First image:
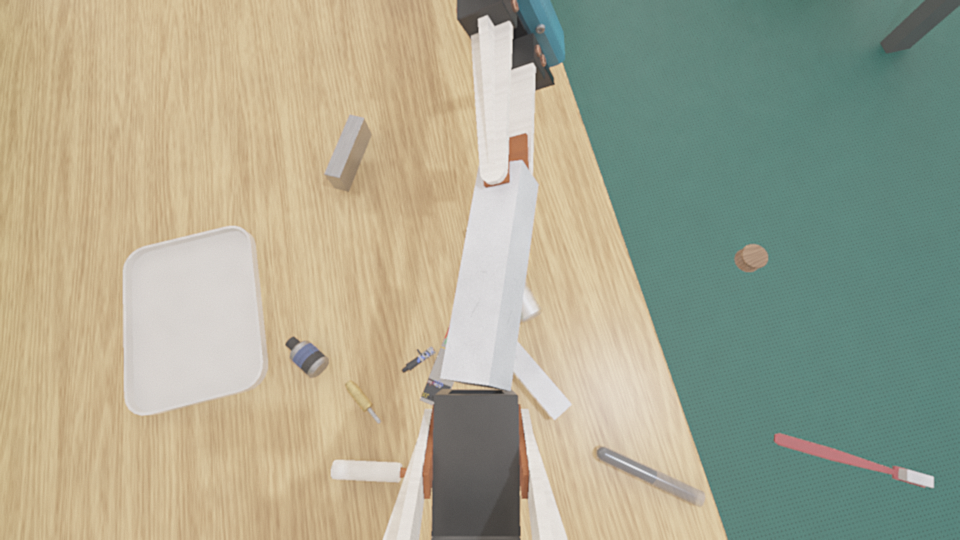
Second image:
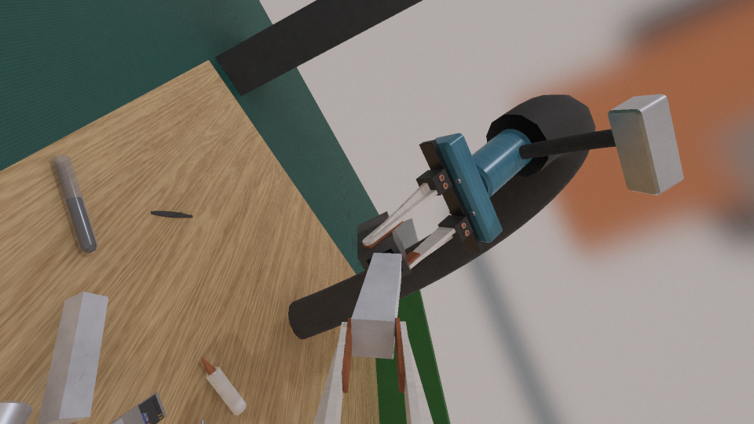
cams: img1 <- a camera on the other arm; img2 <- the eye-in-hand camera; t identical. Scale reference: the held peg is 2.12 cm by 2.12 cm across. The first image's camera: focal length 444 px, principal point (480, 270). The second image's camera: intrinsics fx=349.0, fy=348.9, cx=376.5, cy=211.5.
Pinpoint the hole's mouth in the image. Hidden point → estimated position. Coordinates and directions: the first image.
(476, 391)
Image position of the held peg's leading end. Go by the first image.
(476, 384)
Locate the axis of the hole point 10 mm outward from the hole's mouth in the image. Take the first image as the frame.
(476, 366)
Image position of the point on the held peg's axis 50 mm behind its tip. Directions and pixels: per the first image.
(494, 267)
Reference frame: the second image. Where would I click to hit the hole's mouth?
(384, 265)
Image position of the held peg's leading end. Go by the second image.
(387, 266)
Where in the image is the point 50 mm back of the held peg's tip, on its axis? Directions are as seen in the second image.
(381, 296)
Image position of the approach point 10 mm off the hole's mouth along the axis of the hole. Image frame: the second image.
(385, 271)
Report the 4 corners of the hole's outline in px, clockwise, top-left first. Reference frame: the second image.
(366, 260), (391, 248), (403, 270), (378, 282)
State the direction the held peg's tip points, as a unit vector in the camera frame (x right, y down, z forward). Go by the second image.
[0.11, -0.23, 0.97]
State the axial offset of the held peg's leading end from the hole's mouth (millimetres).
2.8 mm
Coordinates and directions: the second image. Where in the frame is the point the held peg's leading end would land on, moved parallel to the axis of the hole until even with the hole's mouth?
(387, 264)
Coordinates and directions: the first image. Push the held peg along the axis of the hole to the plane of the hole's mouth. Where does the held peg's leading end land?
(476, 392)
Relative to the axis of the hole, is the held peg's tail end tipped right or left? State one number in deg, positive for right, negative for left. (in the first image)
9
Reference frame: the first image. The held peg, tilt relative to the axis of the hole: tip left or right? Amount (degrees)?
left, 9°
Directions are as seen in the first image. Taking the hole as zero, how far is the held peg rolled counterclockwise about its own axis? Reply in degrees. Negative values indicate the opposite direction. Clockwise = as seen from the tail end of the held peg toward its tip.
-27
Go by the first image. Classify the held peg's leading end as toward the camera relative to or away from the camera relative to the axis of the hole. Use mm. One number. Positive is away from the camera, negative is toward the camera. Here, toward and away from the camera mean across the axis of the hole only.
-1.9
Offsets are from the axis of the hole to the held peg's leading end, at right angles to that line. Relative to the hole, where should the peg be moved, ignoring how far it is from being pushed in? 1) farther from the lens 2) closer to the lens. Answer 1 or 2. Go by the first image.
1
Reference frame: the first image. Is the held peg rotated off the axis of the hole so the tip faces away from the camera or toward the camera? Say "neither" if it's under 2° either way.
toward
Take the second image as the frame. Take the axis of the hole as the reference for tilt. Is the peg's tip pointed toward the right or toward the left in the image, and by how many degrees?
Toward the right, 8°
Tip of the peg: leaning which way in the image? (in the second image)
Right
